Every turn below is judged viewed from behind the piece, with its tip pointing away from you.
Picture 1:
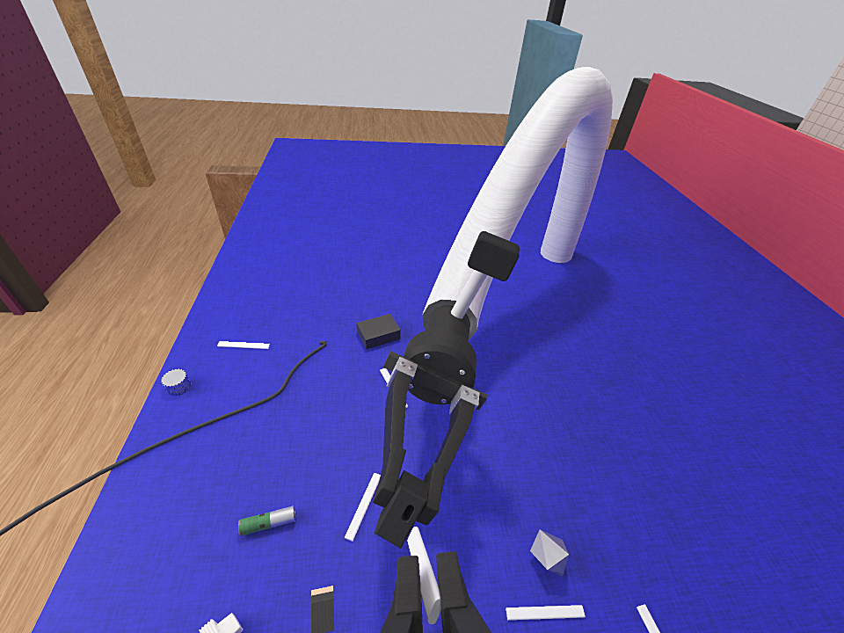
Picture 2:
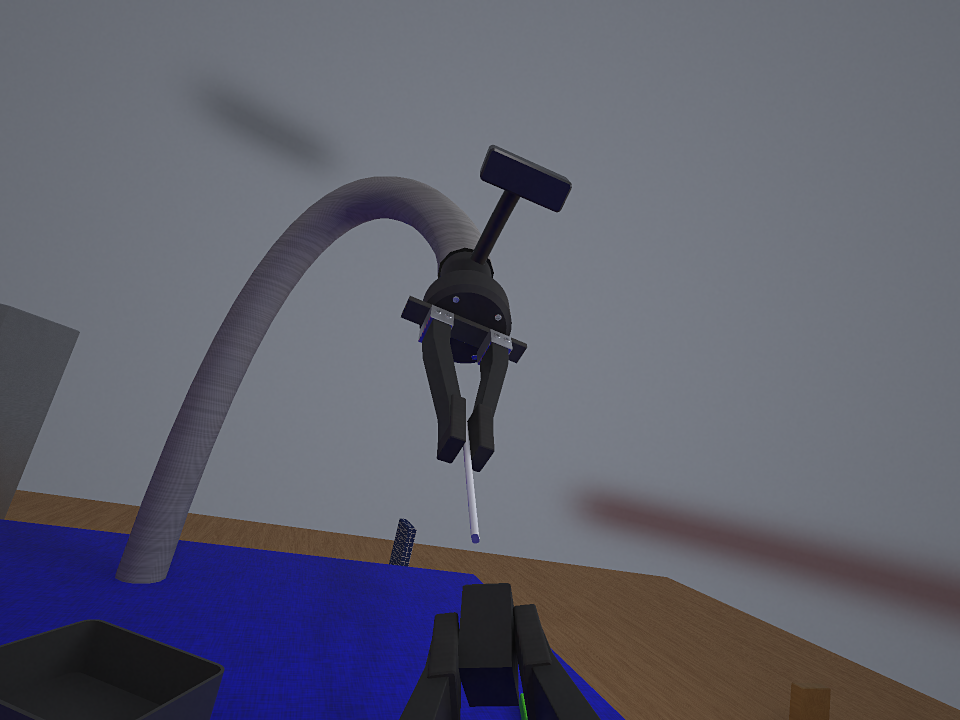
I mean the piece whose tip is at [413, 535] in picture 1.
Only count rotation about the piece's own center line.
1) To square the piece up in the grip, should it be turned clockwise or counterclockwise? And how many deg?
counterclockwise, 32 degrees
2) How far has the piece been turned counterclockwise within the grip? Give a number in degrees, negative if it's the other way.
-32
